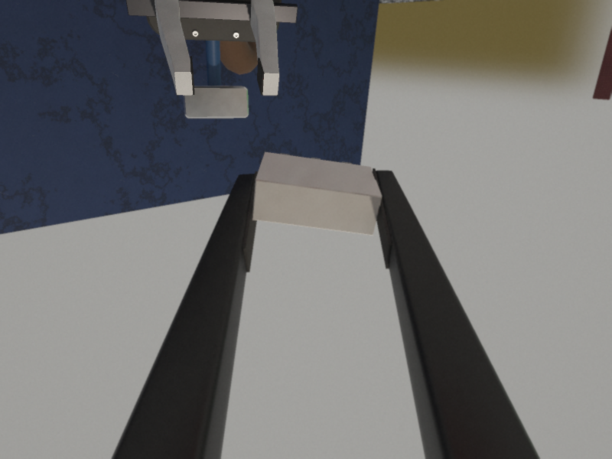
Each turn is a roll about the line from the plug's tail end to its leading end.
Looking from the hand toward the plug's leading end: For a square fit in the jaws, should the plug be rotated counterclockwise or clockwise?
Counterclockwise
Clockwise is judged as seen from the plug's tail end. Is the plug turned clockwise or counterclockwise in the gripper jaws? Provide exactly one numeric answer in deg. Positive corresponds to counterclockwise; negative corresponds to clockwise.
-10
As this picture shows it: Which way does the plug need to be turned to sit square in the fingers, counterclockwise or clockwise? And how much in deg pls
Counterclockwise, 10°
